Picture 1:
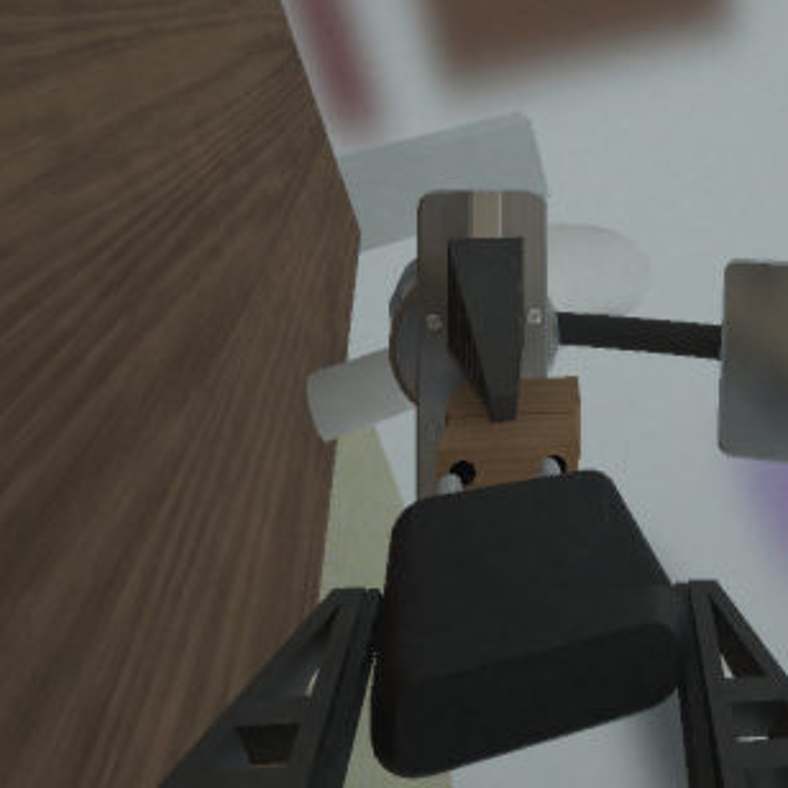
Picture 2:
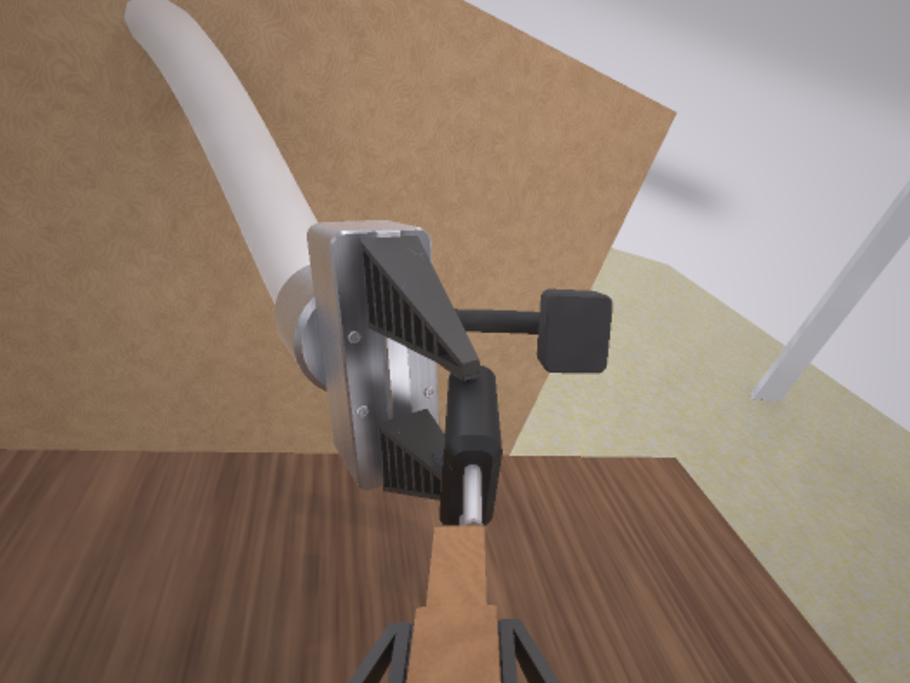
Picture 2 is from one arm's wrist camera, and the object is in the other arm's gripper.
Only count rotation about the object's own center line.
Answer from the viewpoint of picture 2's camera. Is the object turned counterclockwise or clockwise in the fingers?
Clockwise

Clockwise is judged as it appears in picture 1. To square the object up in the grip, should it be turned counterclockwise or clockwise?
Clockwise

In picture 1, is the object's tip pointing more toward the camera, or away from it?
Away
